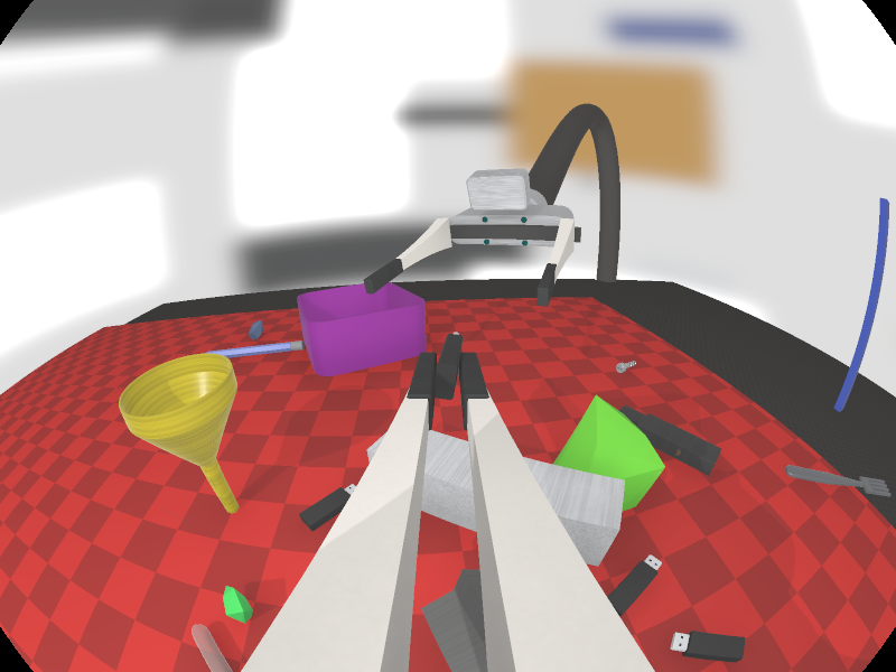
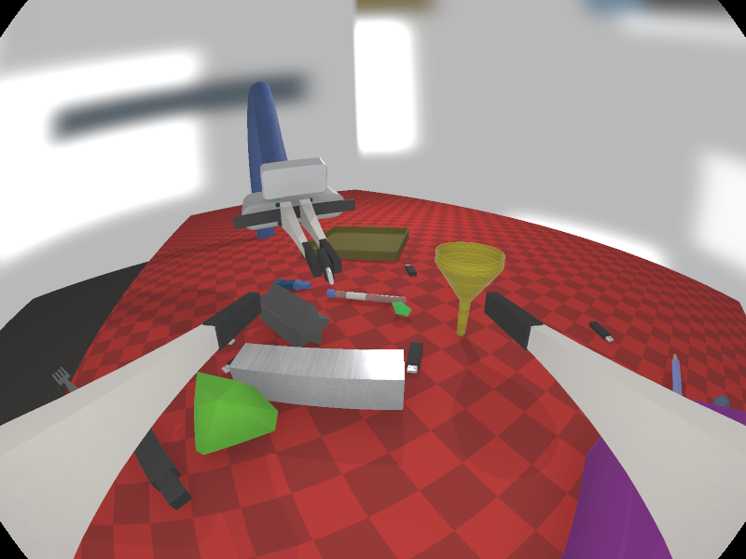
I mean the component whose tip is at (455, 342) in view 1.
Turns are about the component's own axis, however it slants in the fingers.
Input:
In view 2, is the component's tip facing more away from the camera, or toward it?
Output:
Toward

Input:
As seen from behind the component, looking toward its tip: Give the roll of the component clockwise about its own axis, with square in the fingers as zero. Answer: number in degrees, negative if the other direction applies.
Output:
6
